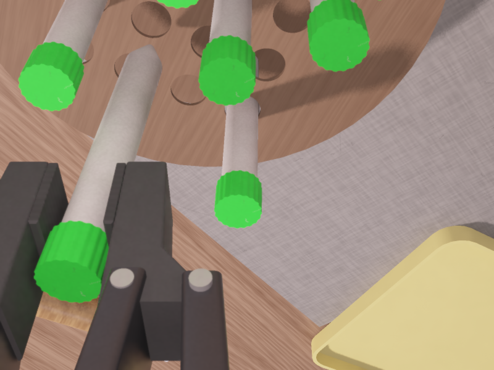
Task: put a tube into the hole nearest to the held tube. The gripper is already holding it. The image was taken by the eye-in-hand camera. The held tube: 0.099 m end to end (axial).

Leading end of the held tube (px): (149, 48)
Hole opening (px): (151, 20)
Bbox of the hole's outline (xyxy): [131, 1, 171, 38]
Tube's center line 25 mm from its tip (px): (135, 90)
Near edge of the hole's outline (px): (155, 2)
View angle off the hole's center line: 29°
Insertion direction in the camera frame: [0.02, -0.67, 0.74]
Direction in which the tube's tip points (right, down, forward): [0.07, -0.68, 0.73]
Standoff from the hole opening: 10 mm
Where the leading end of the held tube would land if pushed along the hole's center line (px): (153, 33)
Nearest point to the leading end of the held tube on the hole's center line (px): (147, 34)
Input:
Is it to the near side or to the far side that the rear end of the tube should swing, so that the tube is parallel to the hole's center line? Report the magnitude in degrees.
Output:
1° to the near side
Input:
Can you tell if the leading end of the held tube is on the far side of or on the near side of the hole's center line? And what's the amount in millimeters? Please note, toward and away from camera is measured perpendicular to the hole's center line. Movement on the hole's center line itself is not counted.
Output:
5 mm to the far side
